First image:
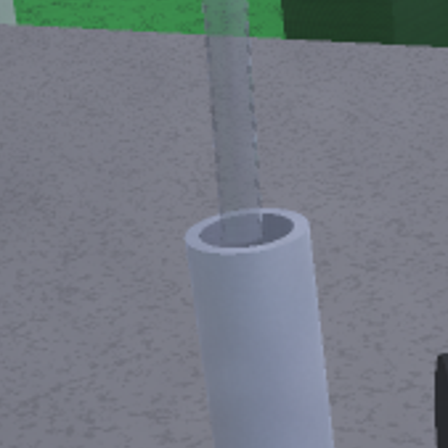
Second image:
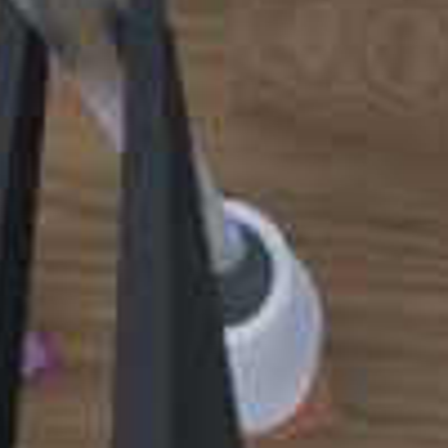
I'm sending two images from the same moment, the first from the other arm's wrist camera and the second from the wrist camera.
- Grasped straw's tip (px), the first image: (242, 235)
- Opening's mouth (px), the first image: (246, 230)
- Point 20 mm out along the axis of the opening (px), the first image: (227, 77)
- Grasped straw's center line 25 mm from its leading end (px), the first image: (227, 41)
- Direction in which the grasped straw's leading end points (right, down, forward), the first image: [0.07, 0.93, 0.35]
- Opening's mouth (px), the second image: (220, 272)
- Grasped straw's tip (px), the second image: (220, 248)
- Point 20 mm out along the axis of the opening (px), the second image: (214, 250)
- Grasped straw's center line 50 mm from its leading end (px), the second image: (169, 165)
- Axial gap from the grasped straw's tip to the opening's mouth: 0.3 mm
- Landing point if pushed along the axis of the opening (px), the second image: (220, 249)
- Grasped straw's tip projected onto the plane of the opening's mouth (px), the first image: (242, 237)
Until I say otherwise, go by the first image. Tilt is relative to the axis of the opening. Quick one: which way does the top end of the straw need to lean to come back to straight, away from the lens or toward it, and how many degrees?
Away from the lens, 2°
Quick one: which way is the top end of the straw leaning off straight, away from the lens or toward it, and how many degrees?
Toward the lens, 2°
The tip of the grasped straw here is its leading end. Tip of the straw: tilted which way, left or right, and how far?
3° to the left
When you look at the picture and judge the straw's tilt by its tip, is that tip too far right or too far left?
The tip is too far left.
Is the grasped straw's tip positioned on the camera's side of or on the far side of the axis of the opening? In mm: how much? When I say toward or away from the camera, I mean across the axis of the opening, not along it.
Camera's side, 2.4 mm
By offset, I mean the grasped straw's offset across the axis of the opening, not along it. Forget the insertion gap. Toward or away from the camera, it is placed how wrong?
Too much toward the camera
